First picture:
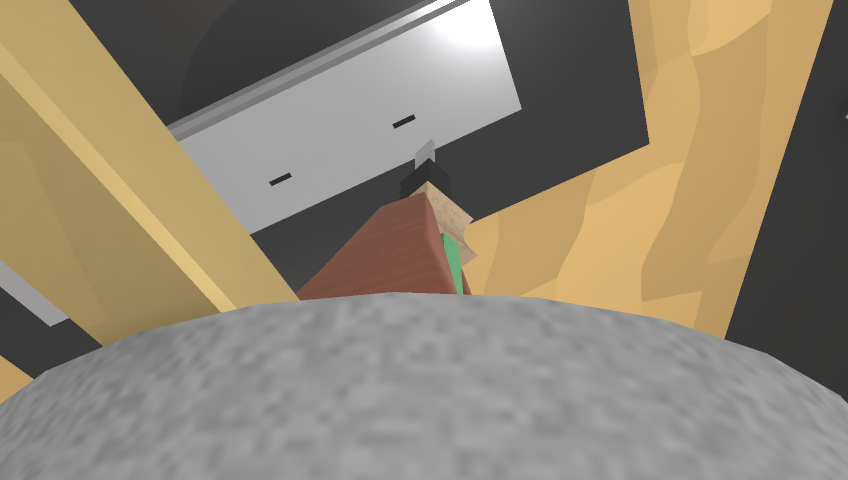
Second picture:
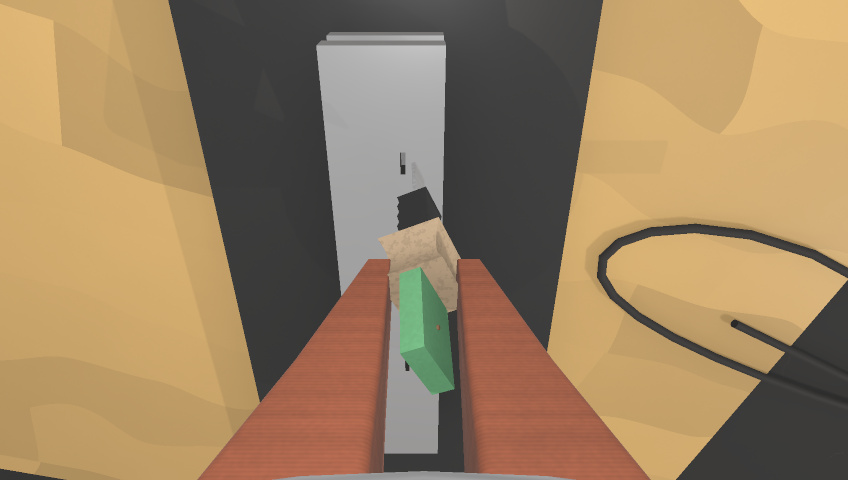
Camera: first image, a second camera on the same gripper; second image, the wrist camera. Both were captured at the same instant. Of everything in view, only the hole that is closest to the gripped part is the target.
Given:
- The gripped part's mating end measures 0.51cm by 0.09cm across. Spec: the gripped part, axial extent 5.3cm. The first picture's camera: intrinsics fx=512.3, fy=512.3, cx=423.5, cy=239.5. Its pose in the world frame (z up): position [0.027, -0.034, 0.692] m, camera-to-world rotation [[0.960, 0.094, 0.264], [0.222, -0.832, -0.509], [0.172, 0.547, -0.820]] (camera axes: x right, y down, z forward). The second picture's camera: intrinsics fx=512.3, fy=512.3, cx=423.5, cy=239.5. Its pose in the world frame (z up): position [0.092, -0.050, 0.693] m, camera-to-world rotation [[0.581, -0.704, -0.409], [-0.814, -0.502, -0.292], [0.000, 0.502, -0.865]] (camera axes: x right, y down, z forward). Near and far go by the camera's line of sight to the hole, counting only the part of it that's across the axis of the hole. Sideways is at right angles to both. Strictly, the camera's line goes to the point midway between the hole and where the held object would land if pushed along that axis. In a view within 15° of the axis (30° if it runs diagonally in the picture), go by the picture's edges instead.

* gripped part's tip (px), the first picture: (424, 147)
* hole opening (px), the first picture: (404, 121)
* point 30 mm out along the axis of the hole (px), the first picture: (426, 178)
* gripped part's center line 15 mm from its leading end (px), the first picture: (425, 184)
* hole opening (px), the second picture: (402, 163)
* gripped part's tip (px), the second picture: (417, 170)
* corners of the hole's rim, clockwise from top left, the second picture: (399, 152), (405, 152), (405, 174), (400, 174)
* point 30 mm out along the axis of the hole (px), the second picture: (397, 222)
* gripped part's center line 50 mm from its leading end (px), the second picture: (427, 356)
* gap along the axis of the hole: 9.4 mm
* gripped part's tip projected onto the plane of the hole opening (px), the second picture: (418, 155)
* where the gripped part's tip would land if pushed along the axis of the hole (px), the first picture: (417, 131)

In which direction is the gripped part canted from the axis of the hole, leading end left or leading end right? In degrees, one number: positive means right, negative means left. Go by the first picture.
11

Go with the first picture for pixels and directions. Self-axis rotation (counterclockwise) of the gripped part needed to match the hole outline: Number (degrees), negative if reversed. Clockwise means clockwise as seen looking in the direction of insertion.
-23

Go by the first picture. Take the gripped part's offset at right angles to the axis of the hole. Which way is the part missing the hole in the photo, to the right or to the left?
It's missing it to the right.

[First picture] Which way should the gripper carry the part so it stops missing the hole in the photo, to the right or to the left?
It should carry it to the left.

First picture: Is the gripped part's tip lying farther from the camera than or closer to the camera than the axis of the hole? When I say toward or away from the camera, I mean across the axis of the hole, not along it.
farther

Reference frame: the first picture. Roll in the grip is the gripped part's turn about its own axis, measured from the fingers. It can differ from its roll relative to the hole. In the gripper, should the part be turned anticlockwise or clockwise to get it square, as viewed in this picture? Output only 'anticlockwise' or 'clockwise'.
clockwise

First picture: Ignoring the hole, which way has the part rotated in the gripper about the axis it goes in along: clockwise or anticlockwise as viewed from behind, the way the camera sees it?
anticlockwise

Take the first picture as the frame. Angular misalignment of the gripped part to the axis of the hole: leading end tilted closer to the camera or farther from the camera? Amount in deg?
closer, 3 deg

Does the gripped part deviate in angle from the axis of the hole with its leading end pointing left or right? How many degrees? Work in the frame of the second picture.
left, 3 deg

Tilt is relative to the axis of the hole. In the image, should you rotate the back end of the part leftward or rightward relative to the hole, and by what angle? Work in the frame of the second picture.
Leftward, 3°

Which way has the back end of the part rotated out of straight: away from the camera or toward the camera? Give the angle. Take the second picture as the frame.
Away from the camera, 11°

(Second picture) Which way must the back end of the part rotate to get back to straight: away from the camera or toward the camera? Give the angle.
Toward the camera, 11°
